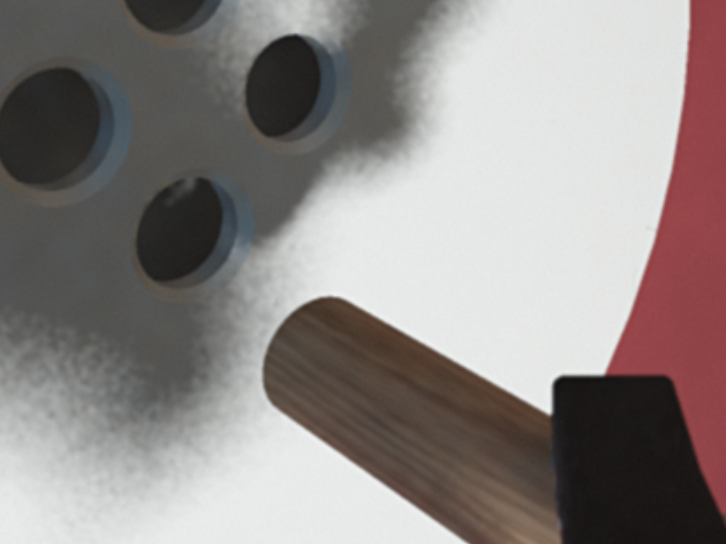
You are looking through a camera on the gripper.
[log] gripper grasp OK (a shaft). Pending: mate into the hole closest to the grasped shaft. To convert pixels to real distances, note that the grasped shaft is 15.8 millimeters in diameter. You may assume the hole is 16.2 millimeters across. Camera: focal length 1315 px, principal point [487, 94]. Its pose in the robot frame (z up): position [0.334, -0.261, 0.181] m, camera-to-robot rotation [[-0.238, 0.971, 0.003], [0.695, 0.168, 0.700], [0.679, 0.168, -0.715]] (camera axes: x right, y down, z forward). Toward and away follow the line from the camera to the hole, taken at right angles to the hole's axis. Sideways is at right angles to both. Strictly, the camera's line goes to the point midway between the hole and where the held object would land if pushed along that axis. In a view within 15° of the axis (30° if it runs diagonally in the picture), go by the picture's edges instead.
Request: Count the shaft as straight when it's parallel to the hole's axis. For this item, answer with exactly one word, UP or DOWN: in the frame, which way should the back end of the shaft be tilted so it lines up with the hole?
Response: UP
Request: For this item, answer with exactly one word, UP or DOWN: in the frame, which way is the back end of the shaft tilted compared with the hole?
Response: DOWN
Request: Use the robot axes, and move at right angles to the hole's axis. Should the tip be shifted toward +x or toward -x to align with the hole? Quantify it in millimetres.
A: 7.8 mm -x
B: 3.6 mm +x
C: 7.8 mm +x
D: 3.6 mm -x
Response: A
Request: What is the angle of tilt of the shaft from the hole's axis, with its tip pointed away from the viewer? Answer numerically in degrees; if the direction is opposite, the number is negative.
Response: -2
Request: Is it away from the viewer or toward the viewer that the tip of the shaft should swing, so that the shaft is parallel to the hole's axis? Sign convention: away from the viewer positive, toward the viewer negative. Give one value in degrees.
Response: +2
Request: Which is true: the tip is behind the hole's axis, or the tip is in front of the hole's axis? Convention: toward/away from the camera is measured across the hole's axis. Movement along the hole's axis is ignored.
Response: Behind
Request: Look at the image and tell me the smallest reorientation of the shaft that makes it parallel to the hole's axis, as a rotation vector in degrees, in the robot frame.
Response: [1, -4, 0]
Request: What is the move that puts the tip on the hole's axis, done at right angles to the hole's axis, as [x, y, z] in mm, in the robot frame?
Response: [-7.8, -2.0, 0.0]
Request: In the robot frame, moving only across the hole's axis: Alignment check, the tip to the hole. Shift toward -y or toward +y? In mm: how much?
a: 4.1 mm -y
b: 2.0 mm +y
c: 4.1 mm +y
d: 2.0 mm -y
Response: d
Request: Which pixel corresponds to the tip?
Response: [315, 356]
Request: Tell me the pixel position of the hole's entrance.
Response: [194, 236]
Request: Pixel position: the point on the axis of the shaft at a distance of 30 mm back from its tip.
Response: [476, 458]
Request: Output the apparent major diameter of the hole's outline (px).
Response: 118 px
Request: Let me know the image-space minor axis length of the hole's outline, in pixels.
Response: 96 px
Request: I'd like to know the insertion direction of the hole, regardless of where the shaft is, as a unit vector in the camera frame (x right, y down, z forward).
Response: [-0.68, -0.17, 0.71]
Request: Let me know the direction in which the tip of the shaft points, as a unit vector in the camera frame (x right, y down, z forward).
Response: [-0.68, -0.23, 0.70]
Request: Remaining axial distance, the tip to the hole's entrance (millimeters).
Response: 29.4 mm
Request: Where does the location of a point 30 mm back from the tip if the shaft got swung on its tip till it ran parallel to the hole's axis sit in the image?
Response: [477, 442]
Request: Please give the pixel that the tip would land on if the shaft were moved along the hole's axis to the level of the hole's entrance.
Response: [193, 291]
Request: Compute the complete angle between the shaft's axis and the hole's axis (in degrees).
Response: 4°
